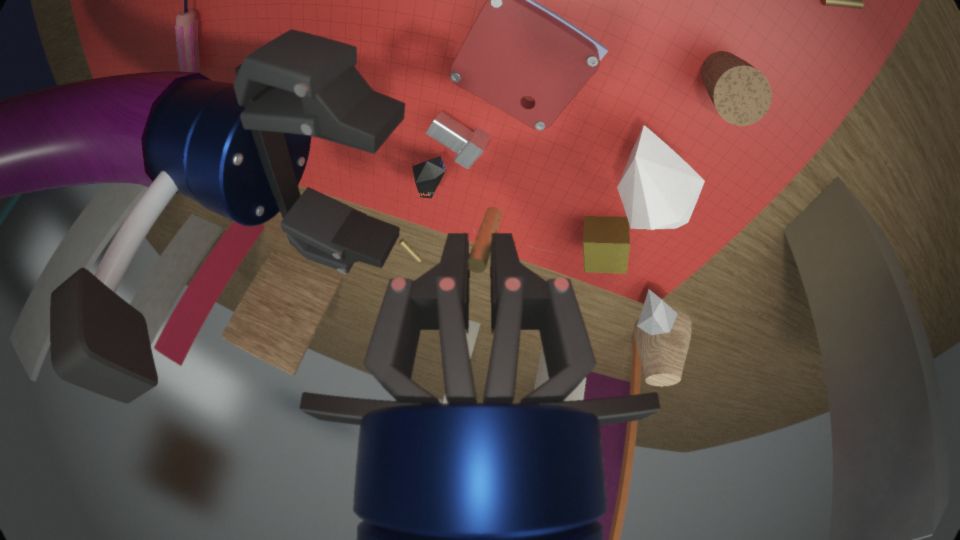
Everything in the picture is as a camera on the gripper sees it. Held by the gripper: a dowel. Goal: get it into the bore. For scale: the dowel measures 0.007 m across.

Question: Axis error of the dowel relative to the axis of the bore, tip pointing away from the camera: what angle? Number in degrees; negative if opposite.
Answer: +10
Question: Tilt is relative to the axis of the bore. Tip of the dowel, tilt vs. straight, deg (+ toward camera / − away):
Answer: -10°
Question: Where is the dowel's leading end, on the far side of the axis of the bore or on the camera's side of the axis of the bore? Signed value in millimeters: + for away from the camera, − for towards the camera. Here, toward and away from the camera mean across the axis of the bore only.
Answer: +11.4
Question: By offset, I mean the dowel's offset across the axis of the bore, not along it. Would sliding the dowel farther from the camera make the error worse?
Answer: Yes
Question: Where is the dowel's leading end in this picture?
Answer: (493,213)
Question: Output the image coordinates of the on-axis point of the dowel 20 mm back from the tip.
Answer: (483,243)
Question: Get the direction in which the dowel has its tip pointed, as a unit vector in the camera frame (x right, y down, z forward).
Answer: [0.22, -0.68, 0.70]
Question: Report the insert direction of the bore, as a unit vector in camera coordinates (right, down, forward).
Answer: [0.25, -0.79, 0.57]
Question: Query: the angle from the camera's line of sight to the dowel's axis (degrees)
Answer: 36
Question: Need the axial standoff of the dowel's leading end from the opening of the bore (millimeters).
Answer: 84.1
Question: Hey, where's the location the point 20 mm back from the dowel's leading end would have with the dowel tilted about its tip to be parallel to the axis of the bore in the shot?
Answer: (482,249)
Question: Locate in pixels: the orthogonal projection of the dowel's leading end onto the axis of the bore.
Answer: (496,193)
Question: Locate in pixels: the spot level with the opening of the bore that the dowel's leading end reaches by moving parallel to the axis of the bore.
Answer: (524,119)
